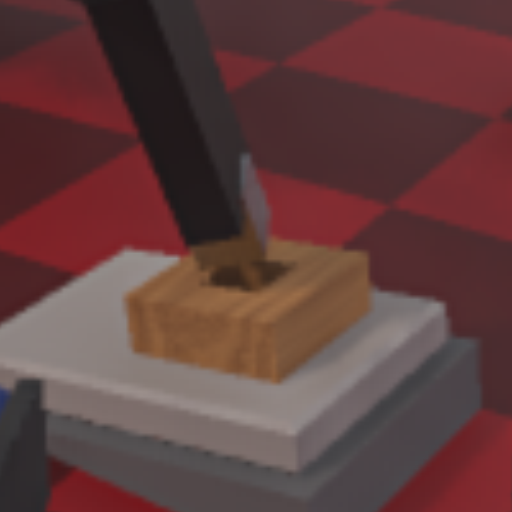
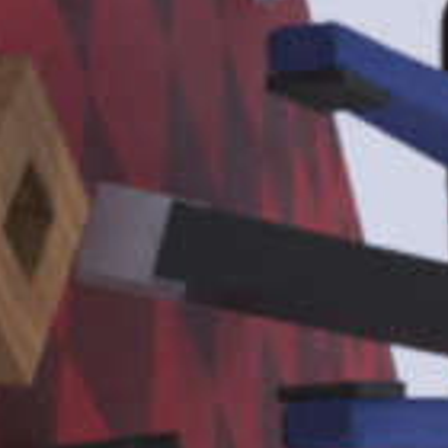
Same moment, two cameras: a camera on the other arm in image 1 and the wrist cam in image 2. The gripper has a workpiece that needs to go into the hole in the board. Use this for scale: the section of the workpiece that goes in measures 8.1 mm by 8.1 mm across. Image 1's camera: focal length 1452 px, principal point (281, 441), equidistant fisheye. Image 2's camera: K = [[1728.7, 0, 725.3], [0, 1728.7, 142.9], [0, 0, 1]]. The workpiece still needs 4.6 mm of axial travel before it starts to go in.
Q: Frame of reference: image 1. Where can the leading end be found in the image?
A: (236, 243)

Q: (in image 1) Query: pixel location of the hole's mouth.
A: (246, 273)

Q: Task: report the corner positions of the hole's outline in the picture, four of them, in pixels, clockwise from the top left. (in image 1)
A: (197, 282), (237, 256), (295, 265), (256, 292)

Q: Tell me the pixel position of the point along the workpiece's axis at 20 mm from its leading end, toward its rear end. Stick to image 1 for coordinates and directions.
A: (183, 109)

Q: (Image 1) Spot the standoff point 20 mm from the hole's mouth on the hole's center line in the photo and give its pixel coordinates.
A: (228, 114)

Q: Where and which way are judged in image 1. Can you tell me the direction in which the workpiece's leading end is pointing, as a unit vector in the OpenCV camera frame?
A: [0.27, 0.65, 0.71]

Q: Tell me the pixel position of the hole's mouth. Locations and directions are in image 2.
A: (30, 220)

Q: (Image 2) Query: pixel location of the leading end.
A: (86, 231)

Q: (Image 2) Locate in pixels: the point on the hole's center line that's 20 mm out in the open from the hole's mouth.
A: (251, 225)

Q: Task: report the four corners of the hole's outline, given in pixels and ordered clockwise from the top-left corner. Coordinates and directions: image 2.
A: (30, 154), (55, 214), (30, 286), (2, 227)

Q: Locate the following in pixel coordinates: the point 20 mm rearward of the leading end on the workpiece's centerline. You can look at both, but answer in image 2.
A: (305, 279)

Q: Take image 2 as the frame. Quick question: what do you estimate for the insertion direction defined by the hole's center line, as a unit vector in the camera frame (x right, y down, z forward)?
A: [-1.00, -0.02, 0.00]

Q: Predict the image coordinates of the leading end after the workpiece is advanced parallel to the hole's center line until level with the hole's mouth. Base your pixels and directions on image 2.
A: (35, 230)

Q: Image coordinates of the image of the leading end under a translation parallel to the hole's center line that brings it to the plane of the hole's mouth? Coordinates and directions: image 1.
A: (240, 279)

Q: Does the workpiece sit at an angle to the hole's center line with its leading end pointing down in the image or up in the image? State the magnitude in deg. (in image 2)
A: 12 degrees up

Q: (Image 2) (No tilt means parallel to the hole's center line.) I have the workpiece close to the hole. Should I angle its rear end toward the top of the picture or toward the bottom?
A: Top

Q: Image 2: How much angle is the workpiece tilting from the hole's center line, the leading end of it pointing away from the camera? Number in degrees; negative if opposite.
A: -17

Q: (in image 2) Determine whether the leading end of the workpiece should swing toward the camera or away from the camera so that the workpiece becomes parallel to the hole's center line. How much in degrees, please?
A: 17 degrees away

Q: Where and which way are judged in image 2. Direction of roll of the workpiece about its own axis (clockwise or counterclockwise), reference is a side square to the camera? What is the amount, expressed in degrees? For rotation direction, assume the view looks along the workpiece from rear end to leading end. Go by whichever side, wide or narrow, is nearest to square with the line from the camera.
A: 10 degrees clockwise

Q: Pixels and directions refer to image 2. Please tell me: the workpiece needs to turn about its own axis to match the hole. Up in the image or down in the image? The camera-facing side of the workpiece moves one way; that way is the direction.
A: up

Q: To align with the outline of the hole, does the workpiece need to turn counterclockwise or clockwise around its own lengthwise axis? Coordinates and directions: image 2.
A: clockwise

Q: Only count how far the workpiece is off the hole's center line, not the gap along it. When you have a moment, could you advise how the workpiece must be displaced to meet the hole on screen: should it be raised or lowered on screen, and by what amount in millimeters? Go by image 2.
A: Raised, 0.9 mm

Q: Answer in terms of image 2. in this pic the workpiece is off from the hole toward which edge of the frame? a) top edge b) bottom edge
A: b

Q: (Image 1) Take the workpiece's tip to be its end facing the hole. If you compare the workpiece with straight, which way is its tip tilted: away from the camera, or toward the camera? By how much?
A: Away from the camera, 17 degrees

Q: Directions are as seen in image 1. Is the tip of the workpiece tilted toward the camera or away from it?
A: away
